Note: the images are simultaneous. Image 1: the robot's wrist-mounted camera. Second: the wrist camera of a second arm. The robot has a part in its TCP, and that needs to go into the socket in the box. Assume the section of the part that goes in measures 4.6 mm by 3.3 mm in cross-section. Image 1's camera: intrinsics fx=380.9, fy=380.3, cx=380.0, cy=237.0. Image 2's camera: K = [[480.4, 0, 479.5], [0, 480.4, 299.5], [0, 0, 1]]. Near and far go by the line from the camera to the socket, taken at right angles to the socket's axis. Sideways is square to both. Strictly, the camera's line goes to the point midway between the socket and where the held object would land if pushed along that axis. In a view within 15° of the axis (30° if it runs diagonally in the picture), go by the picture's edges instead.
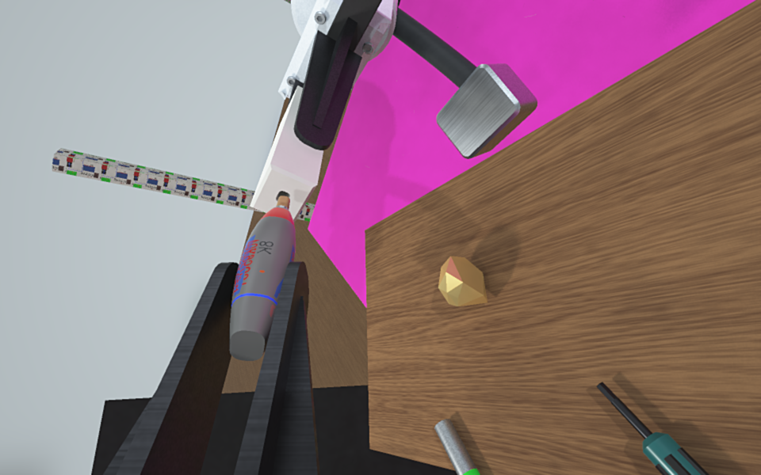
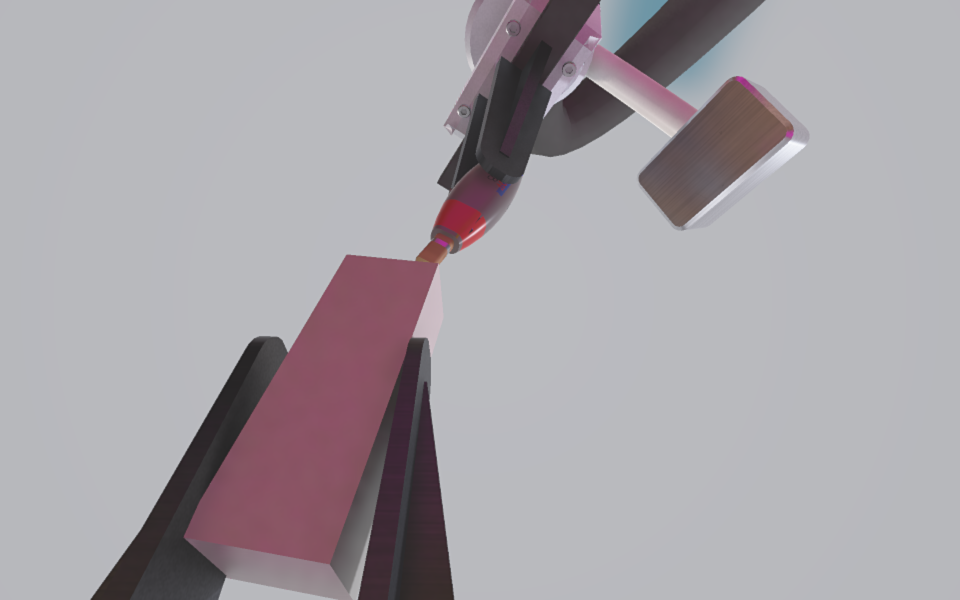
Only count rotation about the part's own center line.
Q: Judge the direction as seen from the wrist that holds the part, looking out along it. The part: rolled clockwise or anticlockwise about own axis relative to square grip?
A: Clockwise
